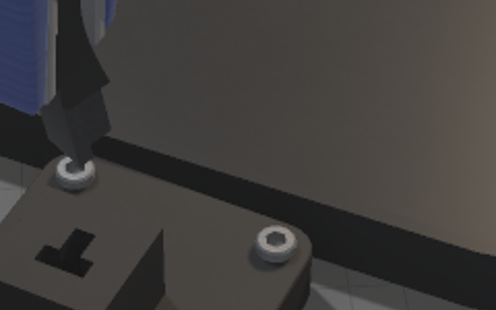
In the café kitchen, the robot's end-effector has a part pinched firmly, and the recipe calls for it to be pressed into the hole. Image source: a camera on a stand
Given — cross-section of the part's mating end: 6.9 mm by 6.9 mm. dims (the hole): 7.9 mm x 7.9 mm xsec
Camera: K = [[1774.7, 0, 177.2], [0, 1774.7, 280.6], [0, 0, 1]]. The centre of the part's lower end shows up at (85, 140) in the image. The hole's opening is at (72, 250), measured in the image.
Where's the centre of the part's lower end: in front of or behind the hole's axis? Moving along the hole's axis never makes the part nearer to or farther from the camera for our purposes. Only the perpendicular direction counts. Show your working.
Lower end at (85, 140), hole at (72, 250)
Gap along the axis ≈ 22.1 mm
Pushed straight in, it lands at (94, 254)
Its miss has a component of 6.7 px toward the viewer
Scale that way ≈ 5.26 px/mm
Offset = 6.7 / 5.26 = 1.3 mm
Final answer: in front

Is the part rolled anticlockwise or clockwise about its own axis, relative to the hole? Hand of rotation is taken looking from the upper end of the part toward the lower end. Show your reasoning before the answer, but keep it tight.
Across its lower end, its midline runs from (64, 154) to (106, 125)
Matched to the hole, that would run from (73, 159) to (98, 121)
So it's rolled about 24° clockwise
Final answer: clockwise

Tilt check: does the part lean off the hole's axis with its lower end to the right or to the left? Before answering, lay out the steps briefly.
Lower end at (85, 140)
10 mm back along its center line: (70, 87)
If it were straight, that would be at (81, 82)
The difference has a component of 11.1 px to the left
At about 7.97 px/mm, that's 11.1 / 7.97 = 1.4 mm
Its upper end leans asin(1.4 / 10) = 8° that way, so its lower end points to the right
Final answer: right

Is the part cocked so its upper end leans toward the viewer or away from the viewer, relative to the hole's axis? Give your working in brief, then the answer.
If it were straight, the part would be seen about 46° from end-on
It's seen about 43° from end-on
Its upper end leans 46 - 43 = 3° toward the viewer, so its lower end points away from the viewer
Final answer: toward
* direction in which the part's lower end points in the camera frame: [0.15, 0.60, 0.79]
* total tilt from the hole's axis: 9°
